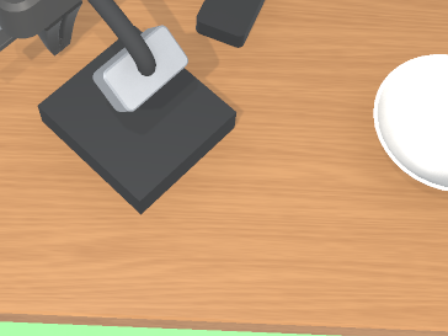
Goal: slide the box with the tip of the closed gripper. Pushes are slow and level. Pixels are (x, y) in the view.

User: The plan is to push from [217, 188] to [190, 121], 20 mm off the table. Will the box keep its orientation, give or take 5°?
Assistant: No

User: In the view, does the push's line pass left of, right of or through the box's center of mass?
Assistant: Right of it

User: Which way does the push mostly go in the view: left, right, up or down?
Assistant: up
